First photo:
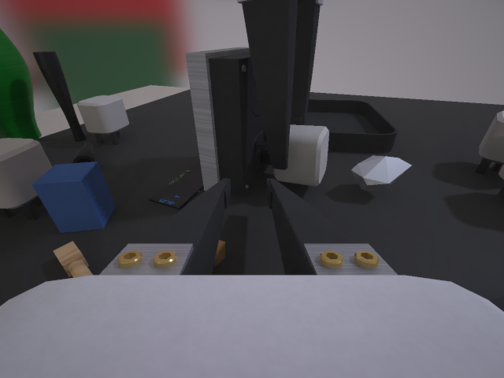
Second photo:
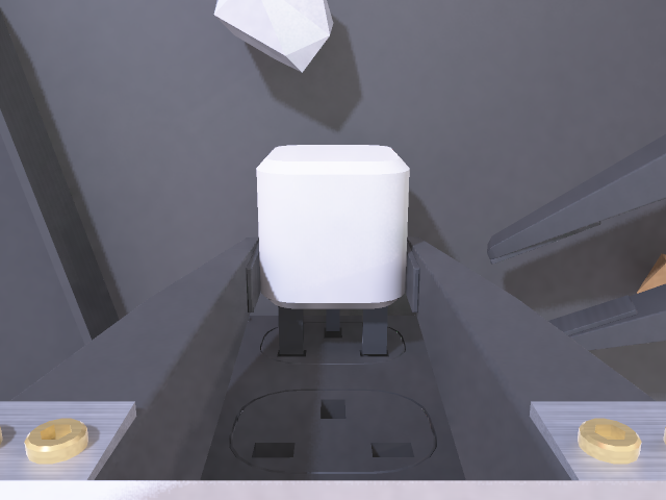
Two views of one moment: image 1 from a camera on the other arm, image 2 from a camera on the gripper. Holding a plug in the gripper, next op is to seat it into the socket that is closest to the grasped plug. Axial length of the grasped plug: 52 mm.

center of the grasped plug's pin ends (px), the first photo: [262, 150]
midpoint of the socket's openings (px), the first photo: [261, 150]
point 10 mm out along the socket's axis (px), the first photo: [272, 152]
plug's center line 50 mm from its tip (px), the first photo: [321, 156]
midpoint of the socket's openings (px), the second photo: [333, 341]
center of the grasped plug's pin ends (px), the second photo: [333, 337]
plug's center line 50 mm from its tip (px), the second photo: [333, 160]
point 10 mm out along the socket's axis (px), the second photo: [333, 307]
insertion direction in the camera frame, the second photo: [0.00, 0.98, 0.19]
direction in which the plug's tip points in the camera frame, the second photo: [0.00, 0.96, 0.27]
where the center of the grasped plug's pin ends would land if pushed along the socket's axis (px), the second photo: [333, 341]
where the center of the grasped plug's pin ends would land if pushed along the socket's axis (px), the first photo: [261, 150]
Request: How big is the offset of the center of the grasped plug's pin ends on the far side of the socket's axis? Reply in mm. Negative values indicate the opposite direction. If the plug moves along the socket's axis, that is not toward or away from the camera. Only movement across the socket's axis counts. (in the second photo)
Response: -0.2
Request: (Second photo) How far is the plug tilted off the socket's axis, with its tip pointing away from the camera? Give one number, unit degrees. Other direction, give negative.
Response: 4.9
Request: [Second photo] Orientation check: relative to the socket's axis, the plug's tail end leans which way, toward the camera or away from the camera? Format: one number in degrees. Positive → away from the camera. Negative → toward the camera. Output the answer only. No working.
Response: -4.9
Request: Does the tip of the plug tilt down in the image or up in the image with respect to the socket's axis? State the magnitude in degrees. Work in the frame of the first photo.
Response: down, 4.4 degrees
